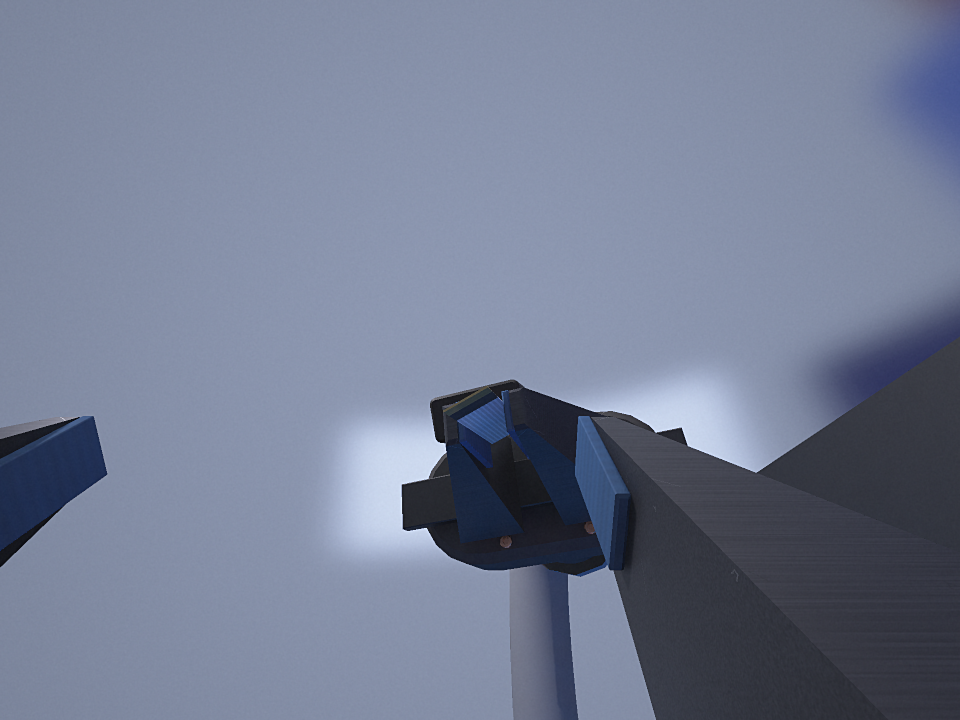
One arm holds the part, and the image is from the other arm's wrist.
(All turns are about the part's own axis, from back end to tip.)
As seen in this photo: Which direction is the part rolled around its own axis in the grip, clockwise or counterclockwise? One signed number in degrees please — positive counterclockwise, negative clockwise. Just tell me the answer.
17

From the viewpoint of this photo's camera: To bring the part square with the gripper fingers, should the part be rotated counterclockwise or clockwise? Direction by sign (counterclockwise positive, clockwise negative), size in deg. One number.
-17

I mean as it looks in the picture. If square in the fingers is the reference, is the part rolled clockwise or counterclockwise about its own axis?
Counterclockwise

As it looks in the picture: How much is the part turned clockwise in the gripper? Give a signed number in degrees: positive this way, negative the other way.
-17
